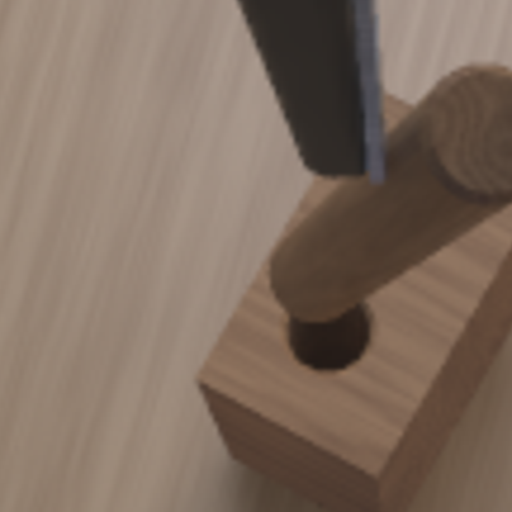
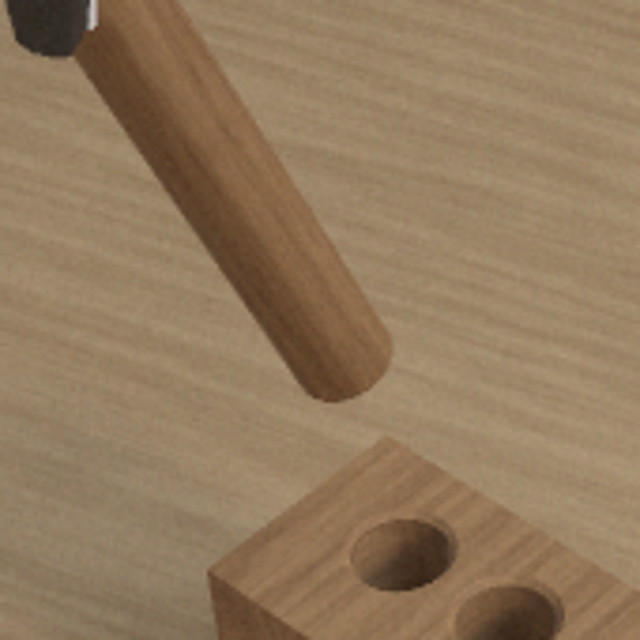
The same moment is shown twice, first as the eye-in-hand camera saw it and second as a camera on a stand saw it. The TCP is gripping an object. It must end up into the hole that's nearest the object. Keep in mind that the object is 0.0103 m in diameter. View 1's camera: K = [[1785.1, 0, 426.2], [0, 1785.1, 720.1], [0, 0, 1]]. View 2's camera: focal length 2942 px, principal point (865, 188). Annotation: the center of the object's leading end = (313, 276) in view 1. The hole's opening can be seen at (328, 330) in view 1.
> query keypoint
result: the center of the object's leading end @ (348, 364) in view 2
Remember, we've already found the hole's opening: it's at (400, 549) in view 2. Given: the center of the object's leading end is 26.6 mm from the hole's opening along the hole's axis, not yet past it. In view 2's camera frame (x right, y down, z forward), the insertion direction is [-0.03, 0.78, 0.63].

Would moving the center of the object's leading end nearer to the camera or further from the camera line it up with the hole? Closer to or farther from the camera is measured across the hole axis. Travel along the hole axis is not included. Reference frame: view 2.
nearer

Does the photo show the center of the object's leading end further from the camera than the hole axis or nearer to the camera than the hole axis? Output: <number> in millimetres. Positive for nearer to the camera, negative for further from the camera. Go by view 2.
-1.0

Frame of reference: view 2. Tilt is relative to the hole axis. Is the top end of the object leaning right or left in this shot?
Left.

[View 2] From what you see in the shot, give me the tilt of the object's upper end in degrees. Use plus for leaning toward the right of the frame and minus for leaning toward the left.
-17°

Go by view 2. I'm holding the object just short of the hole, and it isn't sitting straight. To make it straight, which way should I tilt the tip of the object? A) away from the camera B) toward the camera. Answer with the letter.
B

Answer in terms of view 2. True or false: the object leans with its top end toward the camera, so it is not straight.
True
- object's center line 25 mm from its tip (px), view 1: (358, 239)
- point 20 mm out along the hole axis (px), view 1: (315, 270)
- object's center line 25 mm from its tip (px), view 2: (252, 219)
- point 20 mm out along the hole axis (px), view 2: (386, 414)
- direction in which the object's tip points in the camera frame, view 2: [0.23, 0.60, 0.77]
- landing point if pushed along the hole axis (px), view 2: (368, 547)
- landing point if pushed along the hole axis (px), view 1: (329, 355)
